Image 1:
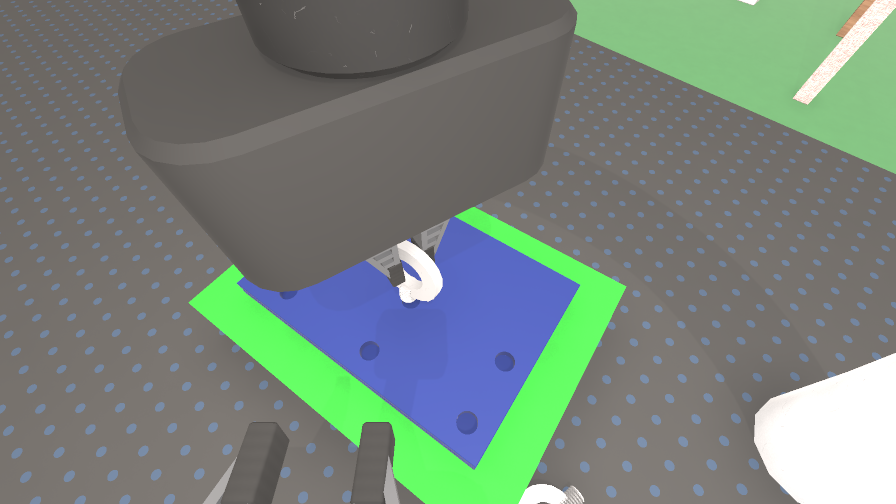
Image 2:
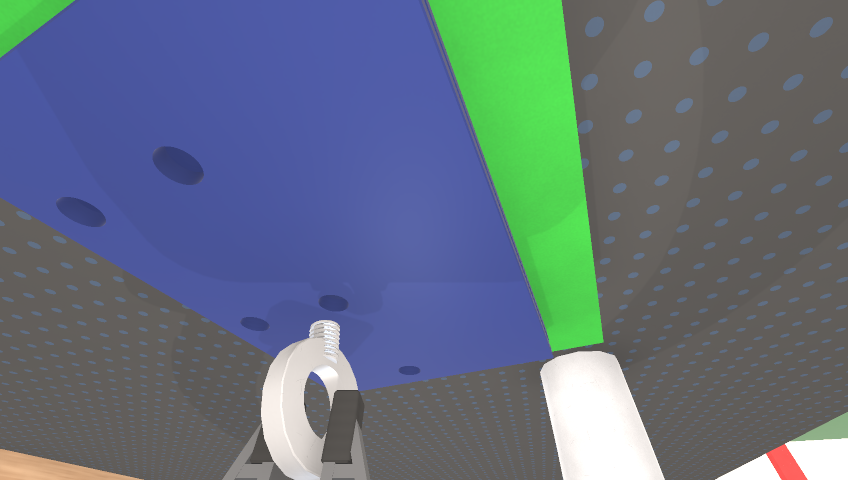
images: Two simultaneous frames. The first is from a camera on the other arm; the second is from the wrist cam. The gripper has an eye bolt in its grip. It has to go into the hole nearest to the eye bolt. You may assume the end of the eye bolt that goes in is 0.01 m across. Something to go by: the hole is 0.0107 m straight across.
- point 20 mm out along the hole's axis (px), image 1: [408, 283]
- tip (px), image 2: [325, 327]
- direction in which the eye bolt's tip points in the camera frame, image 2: [-0.13, -0.71, 0.69]
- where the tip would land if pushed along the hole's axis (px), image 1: [409, 302]
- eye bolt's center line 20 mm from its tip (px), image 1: [409, 275]
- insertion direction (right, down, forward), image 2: [0.00, -0.72, 0.69]
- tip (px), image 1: [408, 295]
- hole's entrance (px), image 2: [333, 303]
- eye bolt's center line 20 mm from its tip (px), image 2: [319, 386]

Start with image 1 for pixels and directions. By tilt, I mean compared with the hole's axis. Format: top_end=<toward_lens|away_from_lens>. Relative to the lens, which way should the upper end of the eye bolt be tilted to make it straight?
top_end=toward_lens

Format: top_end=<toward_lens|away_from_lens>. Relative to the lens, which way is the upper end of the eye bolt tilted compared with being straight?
top_end=away_from_lens

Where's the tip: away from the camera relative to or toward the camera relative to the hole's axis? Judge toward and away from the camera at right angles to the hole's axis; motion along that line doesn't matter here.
toward
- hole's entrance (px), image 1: [411, 300]

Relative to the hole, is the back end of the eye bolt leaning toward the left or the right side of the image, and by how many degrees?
Toward the right side, 7 degrees
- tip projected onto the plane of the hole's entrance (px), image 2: [330, 304]

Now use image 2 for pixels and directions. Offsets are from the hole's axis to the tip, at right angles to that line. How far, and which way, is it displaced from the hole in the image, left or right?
0.9 mm left
